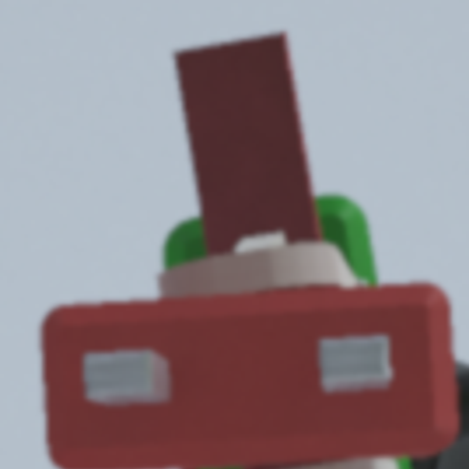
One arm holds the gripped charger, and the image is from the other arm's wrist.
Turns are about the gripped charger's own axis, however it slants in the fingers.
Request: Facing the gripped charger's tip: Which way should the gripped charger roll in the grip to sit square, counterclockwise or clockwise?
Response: Counterclockwise

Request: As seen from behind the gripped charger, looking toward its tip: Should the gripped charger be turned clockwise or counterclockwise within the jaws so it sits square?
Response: Clockwise

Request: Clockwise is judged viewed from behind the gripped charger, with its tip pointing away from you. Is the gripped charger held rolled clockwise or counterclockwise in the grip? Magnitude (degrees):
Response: 6° counterclockwise

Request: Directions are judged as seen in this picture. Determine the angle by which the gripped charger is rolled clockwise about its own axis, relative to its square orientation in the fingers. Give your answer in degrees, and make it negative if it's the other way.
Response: +6
